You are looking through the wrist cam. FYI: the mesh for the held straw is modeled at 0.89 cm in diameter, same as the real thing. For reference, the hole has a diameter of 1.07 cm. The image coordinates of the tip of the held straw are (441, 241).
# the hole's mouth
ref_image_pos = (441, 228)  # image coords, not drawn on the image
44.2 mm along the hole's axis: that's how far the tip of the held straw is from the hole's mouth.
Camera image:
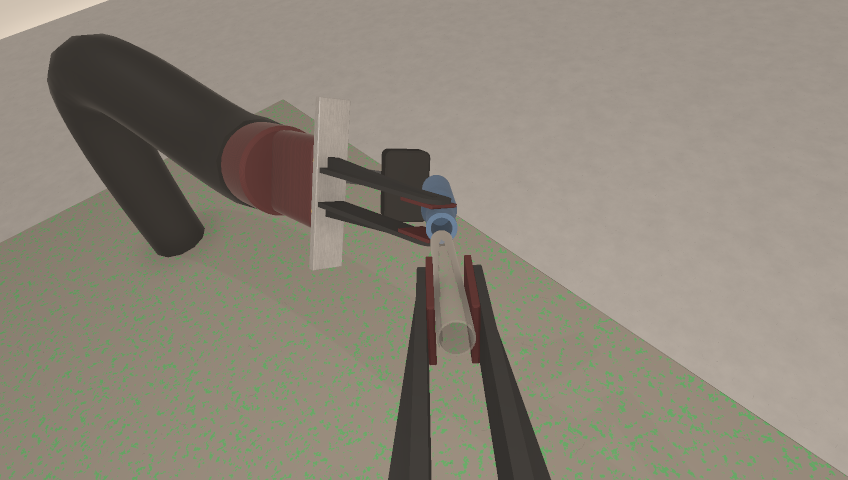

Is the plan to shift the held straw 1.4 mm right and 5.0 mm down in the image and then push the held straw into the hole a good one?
Yes. It's already straight, so go ahead.
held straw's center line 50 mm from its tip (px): (447, 283)
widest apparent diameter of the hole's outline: 22 px
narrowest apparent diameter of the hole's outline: 21 px
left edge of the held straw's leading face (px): (430, 241)
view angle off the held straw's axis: 14.7°
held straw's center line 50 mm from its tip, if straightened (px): (446, 283)
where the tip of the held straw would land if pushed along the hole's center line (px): (438, 218)
